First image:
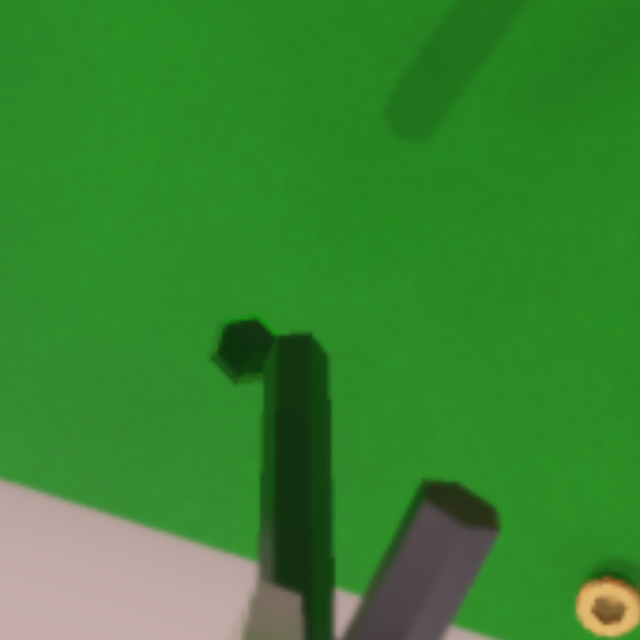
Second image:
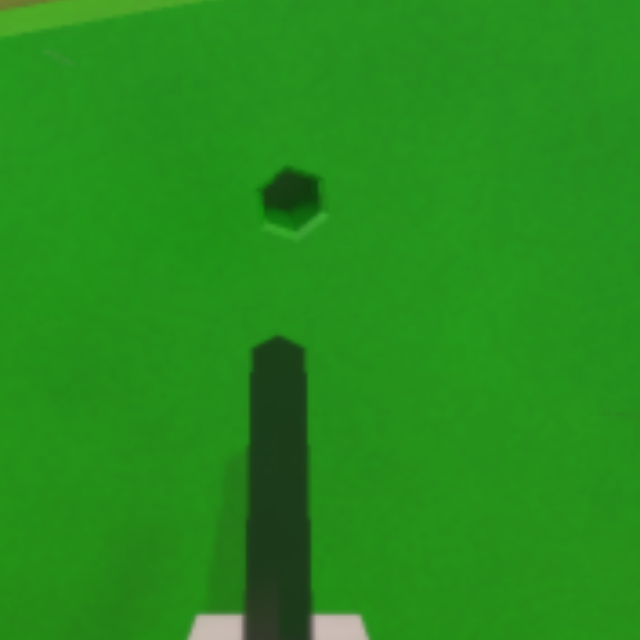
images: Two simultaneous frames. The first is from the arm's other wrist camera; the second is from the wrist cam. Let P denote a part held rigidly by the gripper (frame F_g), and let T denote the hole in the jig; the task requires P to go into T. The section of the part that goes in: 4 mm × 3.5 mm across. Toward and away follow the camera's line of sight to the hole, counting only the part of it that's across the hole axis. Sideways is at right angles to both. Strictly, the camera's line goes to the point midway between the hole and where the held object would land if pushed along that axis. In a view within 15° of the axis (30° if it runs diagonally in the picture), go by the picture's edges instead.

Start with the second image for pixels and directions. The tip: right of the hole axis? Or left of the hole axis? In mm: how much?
left, 4.8 mm
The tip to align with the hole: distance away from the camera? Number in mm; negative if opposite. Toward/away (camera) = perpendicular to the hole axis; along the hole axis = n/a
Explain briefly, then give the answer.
The second image: tip at (278, 361), hole at (292, 203)
The first image: tip at (296, 357), hole at (247, 349)
Let g be the gap along the axis, d the offset away from the second image's camera, and s the offset to the right in the second image
s ≈ -4.8 mm
In the second image it looks 8.7 mm out along the axis: 0.35 g + 0.94 d + 0.04 s = 8.7
In the first image it looks -0.7 mm out along the axis: 0.41 g - 0.86 d + 0.29 s = -0.7
Solving: g = 12.1 mm, d = 5.0 mm
Final answer: -5.0
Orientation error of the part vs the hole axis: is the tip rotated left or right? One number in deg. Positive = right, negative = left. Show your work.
Tip at (278, 361)
30 mm back along its center line: (278, 597)
If it were straight, that would be at (361, 578)
The difference has a component of 83.5 px left
At about 19.17 px/mm, that's 83.5 / 19.17 = 4.4 mm
Its rear end leans asin(4.4 / 30) = 8° that way, so its tip points right
Final answer: 8
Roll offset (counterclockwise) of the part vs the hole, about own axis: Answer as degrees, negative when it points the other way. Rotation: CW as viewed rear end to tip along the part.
-8
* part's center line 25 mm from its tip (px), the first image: (295, 558)
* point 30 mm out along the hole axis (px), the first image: (159, 556)
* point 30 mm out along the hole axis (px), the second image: (372, 374)
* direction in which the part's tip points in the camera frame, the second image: [0.00, -0.36, 0.93]
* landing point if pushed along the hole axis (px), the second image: (252, 294)
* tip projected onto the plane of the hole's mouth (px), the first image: (323, 287)
